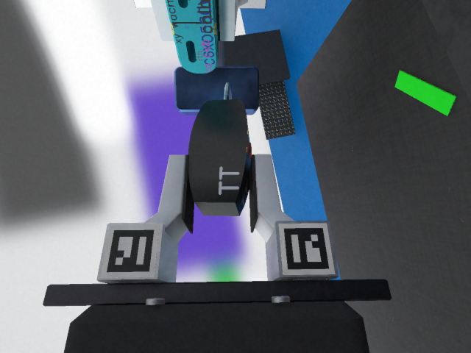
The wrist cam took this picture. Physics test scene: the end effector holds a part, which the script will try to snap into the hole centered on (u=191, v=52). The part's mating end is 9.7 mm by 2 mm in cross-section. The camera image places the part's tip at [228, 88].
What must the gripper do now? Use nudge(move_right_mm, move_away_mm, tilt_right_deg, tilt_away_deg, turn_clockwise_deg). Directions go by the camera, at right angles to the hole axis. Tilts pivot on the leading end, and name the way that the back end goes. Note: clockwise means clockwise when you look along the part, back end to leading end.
nudge(-16.8, -13.8, 4, 3, 8)
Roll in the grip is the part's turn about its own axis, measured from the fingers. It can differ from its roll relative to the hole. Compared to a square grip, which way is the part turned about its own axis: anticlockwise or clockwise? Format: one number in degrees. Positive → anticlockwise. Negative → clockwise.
+7.5
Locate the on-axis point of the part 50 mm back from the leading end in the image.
[220, 186]
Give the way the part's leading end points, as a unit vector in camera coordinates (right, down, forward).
[0.05, -0.89, 0.44]
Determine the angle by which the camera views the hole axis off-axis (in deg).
42.6°
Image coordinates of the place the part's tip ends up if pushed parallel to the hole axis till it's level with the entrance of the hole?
[228, 78]
